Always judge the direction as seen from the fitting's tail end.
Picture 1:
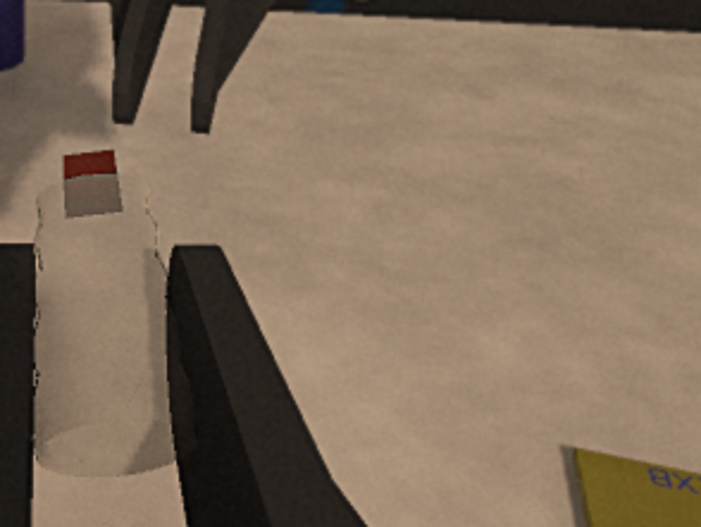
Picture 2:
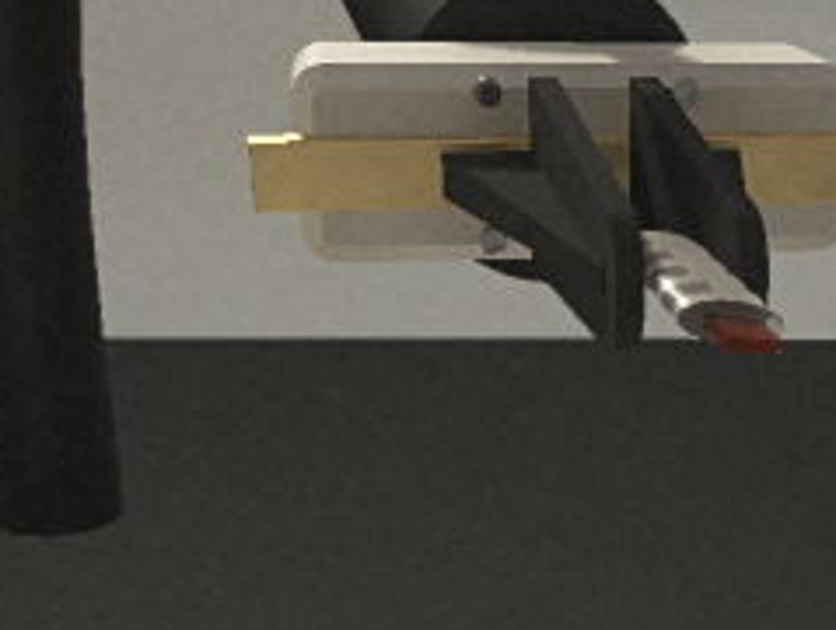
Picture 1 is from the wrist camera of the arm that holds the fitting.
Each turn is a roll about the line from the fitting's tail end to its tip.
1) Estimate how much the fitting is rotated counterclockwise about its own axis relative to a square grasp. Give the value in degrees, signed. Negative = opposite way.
8
